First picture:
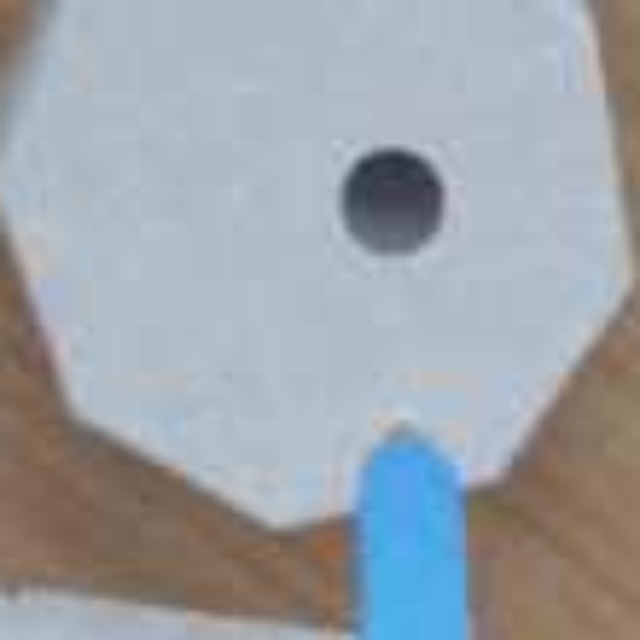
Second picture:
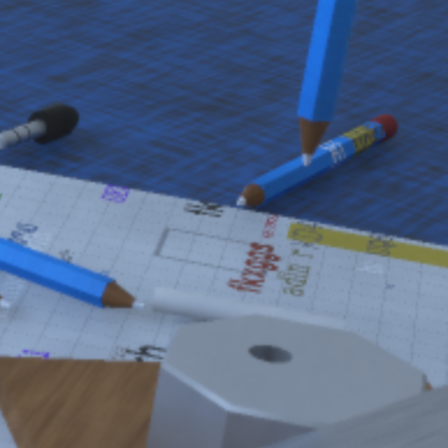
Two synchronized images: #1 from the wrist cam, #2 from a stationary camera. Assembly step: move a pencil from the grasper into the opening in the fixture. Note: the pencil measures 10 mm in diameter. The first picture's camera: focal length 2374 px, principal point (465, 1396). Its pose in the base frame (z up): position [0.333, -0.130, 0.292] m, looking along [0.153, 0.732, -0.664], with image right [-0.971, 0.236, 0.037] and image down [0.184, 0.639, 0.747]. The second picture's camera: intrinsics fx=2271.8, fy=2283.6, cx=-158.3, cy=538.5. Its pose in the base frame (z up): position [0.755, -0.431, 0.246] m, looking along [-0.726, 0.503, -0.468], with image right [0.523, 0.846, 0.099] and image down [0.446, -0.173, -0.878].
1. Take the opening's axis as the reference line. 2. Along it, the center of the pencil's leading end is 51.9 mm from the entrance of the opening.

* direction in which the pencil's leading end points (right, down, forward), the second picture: [-0.09, 0.88, 0.47]
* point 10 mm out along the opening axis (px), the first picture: (394, 242)
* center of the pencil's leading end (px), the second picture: (305, 165)
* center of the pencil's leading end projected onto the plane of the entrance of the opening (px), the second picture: (267, 353)
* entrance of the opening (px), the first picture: (392, 203)
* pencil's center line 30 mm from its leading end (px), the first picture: (409, 579)
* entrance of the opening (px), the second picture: (270, 354)
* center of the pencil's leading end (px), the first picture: (404, 419)
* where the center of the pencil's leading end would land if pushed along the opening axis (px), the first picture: (394, 196)
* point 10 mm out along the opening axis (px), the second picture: (277, 318)
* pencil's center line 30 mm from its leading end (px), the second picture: (328, 49)
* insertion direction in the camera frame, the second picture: [-0.10, 0.88, 0.47]
